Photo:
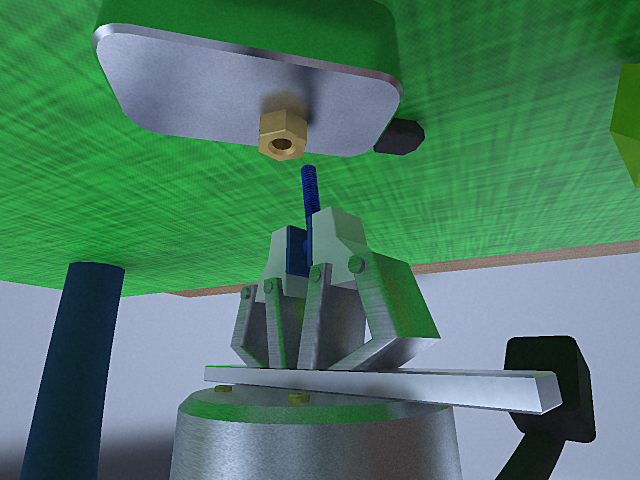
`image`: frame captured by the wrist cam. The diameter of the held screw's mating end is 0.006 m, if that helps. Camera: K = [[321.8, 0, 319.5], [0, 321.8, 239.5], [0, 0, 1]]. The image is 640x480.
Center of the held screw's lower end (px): [308, 168]
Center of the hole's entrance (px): [282, 147]
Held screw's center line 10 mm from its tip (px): [310, 190]
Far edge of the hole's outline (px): [282, 153]
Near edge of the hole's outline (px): [281, 141]
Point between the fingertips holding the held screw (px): [314, 226]
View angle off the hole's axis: 54 degrees
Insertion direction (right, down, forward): [-0.01, -0.94, 0.34]
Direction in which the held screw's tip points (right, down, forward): [-0.10, -0.91, 0.40]
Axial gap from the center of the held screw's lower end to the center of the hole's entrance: 2.0 mm
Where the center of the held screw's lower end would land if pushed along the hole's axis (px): [308, 164]
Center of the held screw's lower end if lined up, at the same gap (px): [281, 152]

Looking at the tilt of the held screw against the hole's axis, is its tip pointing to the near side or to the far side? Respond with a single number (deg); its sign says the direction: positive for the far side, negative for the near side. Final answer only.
4

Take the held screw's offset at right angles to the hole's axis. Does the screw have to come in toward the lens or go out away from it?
in

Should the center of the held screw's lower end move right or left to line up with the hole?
Left

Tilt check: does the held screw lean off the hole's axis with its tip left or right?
Left

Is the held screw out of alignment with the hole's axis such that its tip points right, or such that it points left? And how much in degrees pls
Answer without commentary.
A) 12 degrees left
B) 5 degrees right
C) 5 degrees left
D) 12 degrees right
C
